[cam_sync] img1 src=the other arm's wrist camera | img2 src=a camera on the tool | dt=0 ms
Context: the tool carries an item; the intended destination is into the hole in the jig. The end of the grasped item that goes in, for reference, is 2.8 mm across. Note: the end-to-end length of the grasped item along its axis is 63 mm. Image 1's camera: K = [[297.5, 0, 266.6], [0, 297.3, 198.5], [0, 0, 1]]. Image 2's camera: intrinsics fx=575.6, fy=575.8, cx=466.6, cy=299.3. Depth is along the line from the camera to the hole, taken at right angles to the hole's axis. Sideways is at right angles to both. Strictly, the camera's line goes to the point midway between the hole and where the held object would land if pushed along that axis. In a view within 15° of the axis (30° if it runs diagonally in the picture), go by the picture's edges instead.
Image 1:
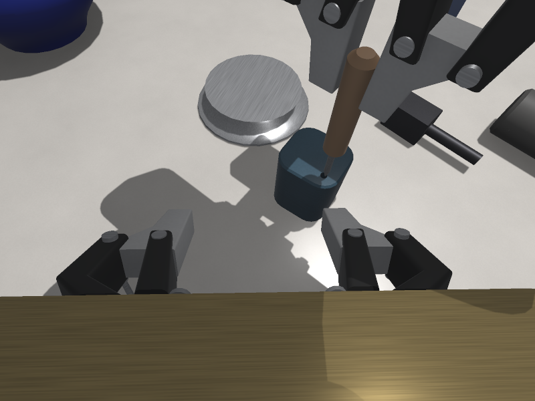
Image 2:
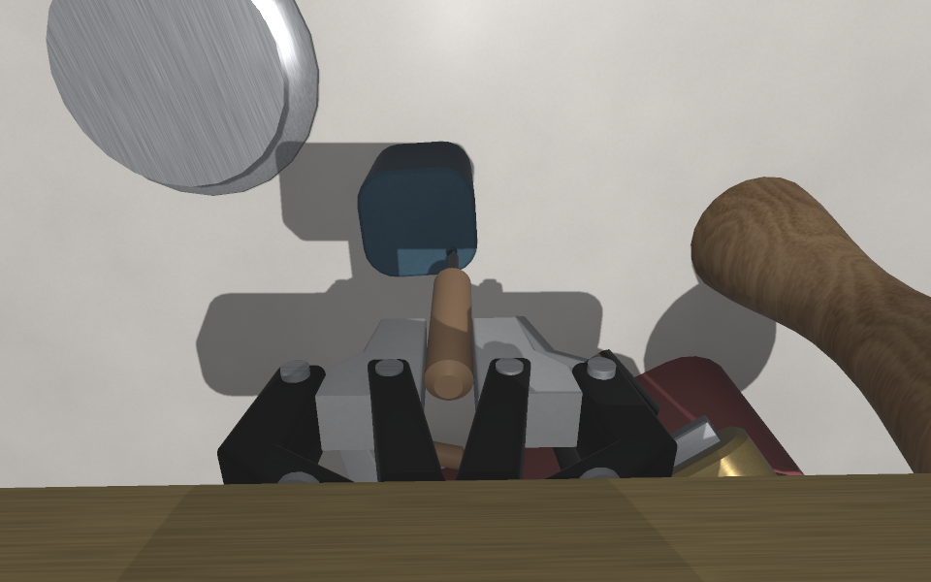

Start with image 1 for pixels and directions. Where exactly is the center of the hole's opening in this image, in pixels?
(323,175)
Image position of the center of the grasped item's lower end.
(325,175)
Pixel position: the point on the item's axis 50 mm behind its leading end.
(353,89)
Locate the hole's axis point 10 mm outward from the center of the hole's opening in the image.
(328,162)
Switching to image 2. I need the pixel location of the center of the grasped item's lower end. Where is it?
(453,251)
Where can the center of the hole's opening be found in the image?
(451,251)
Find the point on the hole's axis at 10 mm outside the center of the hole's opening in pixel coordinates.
(451,265)
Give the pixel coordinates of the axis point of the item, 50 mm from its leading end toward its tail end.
(449,349)
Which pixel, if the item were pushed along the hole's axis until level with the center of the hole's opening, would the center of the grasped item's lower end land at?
(453,251)
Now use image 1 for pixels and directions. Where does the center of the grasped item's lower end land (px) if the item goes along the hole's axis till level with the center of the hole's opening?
(325,176)
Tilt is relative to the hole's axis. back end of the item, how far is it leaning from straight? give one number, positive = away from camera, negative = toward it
-1.7°
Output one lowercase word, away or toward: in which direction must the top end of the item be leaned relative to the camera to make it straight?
away
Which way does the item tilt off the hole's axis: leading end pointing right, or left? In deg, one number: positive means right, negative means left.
1.4
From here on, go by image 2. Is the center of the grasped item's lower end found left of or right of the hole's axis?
Right
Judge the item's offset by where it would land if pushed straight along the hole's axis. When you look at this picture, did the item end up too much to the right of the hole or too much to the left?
right
